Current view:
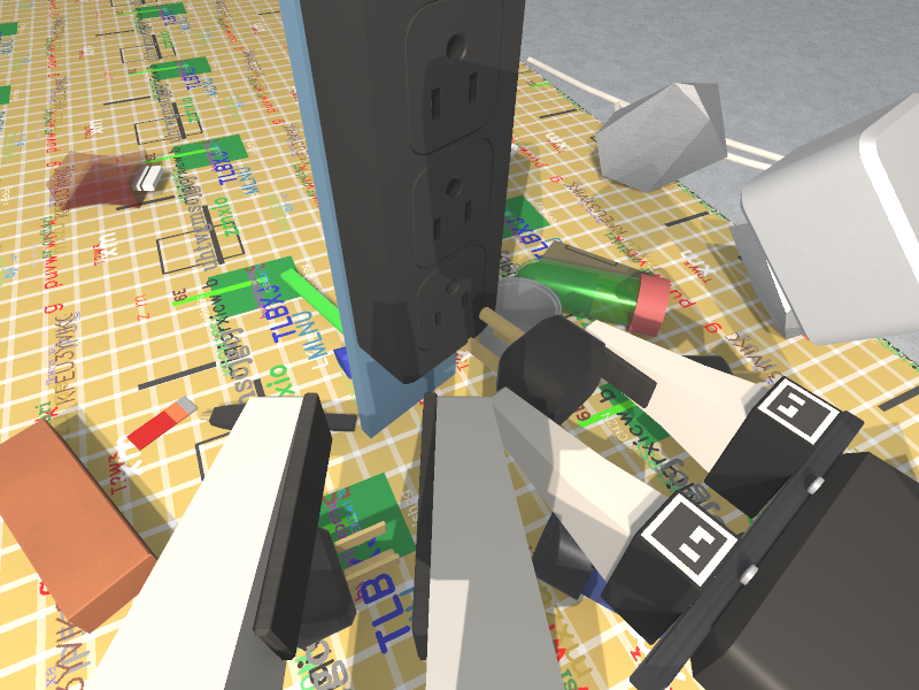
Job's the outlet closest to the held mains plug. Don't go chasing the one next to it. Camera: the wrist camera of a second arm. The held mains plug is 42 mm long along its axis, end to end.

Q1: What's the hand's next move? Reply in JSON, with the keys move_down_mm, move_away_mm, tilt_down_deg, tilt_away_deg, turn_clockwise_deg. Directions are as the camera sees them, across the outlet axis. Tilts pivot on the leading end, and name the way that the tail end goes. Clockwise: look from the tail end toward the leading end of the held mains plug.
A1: {"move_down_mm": -1.0, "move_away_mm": -11.6, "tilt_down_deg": 0, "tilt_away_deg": 0, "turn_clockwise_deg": 0}
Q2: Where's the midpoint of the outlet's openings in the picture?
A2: (452, 299)
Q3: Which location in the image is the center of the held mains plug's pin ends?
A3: (482, 324)
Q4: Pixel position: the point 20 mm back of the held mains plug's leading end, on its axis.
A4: (526, 355)
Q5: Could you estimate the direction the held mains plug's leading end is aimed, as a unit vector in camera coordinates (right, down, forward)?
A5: [-0.71, -0.54, 0.46]
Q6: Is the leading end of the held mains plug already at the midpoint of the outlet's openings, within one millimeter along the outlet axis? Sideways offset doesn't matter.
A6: No
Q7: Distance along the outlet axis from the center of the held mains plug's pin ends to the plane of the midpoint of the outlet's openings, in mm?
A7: 8 mm
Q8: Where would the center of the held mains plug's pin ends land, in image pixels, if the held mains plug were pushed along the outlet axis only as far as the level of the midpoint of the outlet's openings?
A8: (464, 311)
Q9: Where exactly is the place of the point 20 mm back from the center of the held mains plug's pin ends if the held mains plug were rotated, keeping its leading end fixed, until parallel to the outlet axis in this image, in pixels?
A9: (526, 355)
